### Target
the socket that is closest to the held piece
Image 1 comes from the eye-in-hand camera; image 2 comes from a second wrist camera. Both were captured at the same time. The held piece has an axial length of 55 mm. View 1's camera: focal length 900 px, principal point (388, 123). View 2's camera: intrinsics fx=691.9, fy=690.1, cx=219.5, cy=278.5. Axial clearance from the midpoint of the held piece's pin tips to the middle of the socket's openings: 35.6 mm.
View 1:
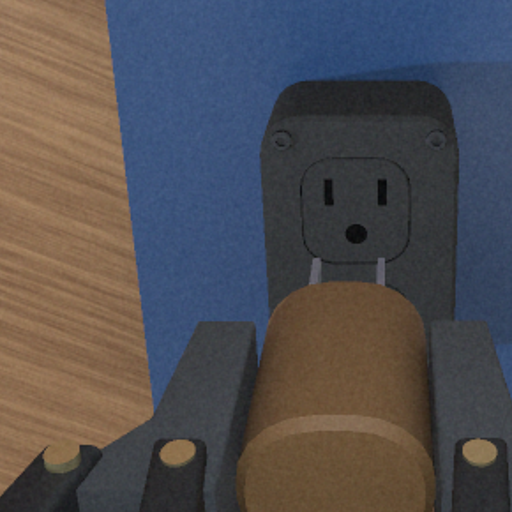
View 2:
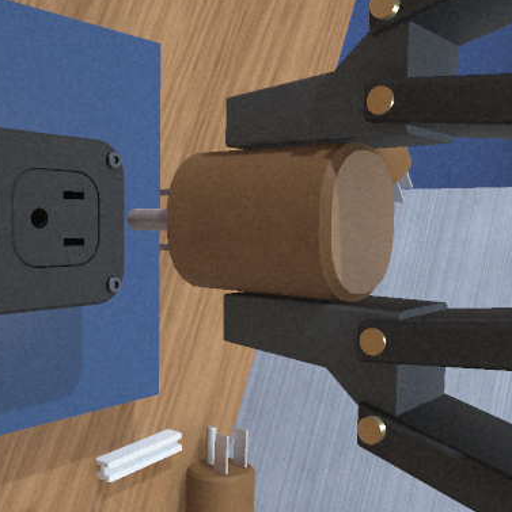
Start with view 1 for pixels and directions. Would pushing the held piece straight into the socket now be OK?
Yes. It's lined up and straight, so guide it straight in.
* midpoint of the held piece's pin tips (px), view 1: (349, 293)
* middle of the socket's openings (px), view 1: (355, 212)
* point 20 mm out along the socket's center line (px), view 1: (352, 254)
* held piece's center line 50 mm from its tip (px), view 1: (337, 472)
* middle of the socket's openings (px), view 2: (58, 218)
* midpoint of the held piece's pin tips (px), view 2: (152, 219)
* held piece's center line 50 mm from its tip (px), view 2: (341, 222)
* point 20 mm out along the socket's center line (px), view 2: (107, 219)
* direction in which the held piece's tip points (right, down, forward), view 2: [-0.77, -0.07, 0.64]
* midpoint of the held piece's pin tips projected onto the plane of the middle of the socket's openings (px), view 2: (58, 218)
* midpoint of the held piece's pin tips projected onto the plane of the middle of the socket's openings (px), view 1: (355, 212)
